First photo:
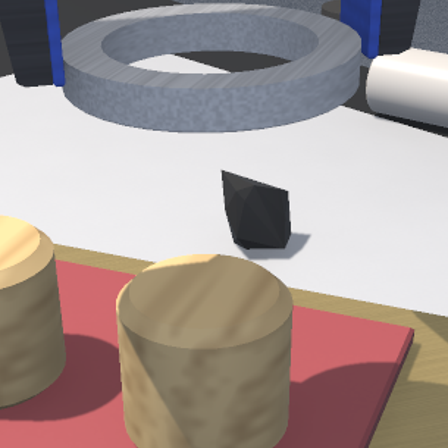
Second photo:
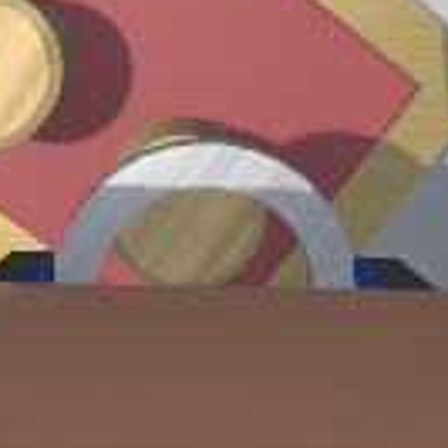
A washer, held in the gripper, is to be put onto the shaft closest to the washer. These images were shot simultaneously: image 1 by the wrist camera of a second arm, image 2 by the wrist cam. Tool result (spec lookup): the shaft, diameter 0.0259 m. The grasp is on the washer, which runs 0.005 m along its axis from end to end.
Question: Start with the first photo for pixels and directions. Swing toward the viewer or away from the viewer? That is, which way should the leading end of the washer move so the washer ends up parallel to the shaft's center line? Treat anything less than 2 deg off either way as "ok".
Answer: ok
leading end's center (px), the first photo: (210, 81)
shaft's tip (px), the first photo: (204, 288)
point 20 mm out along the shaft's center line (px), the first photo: (201, 159)
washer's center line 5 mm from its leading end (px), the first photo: (209, 41)
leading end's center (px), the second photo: (203, 281)
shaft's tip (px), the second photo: (186, 218)
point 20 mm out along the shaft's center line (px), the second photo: (191, 254)
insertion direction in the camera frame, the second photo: [-0.03, -0.32, 0.95]
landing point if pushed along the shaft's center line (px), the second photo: (193, 221)
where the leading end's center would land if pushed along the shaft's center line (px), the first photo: (213, 289)

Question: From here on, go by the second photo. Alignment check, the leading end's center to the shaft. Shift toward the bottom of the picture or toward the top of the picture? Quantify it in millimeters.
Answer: up, 0.5 mm

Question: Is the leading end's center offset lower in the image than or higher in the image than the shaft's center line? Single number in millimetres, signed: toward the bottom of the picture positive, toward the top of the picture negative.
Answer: +0.5
